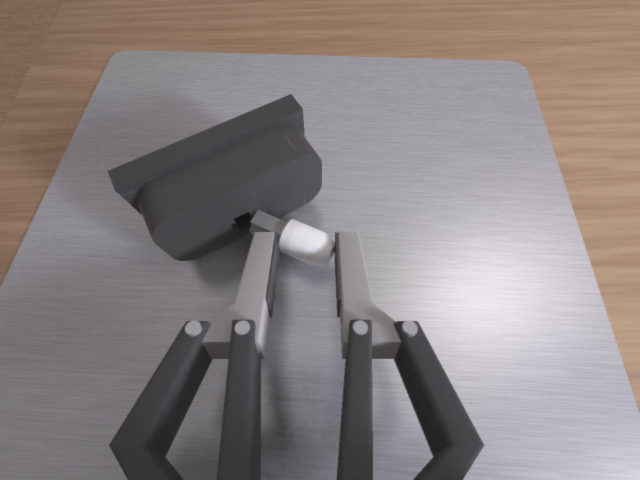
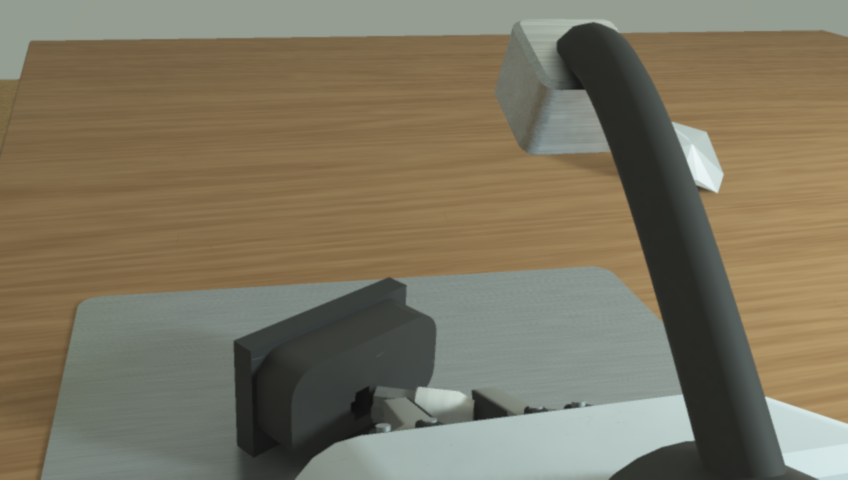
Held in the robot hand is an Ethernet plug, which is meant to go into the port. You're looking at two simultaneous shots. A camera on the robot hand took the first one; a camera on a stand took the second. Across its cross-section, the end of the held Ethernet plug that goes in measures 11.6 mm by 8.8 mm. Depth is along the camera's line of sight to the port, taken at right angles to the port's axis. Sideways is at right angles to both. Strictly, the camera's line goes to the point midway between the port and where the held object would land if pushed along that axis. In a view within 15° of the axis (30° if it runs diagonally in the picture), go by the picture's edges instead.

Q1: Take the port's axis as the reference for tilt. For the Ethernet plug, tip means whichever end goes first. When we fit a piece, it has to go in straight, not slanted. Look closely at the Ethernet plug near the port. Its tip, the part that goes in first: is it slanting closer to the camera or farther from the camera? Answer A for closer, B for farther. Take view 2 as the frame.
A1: A
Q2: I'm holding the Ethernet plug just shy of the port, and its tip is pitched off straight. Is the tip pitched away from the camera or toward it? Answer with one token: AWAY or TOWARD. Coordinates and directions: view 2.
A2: TOWARD
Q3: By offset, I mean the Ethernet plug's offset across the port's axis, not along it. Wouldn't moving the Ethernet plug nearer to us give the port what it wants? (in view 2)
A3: Yes
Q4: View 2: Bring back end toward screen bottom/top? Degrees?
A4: Toward screen bottom, 23.2°
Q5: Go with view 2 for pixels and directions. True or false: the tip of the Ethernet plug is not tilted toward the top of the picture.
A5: True
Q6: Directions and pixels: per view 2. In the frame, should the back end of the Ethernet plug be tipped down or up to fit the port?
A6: down
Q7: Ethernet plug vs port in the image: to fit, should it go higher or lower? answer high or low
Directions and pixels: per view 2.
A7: low
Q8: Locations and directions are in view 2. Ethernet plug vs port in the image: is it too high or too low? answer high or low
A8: high
